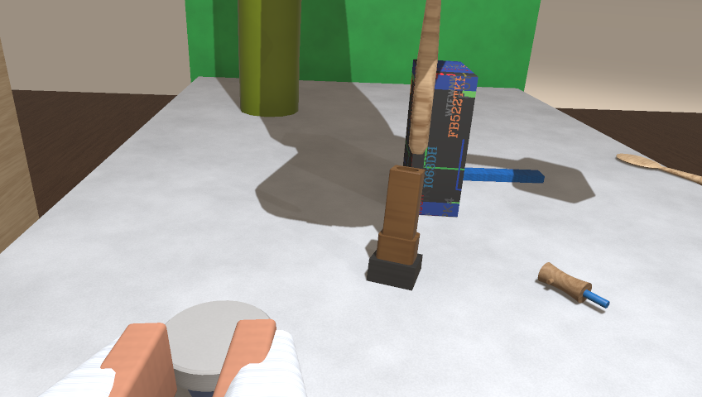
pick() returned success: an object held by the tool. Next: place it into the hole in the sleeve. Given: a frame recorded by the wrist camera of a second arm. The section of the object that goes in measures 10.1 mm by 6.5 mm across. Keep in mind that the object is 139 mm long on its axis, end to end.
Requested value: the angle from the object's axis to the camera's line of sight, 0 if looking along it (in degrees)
73
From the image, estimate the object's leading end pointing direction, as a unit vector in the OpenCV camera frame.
[-0.05, 0.92, 0.39]
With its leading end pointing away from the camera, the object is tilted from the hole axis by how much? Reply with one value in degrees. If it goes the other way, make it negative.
7
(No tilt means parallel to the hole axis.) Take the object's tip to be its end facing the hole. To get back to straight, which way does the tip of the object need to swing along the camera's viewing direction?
Toward the camera
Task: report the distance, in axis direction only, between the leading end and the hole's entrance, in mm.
7.4
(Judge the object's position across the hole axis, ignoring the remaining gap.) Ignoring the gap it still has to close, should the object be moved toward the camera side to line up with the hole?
Yes
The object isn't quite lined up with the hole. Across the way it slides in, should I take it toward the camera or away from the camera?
toward
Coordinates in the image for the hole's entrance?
(407, 169)
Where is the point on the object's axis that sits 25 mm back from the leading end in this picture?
(422, 106)
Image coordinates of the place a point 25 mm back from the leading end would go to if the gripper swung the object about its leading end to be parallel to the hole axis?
(423, 105)
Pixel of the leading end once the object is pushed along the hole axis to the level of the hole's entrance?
(415, 166)
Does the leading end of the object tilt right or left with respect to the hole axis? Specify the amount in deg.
1° right
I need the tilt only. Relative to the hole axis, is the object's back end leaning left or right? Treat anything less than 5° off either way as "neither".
neither
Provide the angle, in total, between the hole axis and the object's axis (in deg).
7
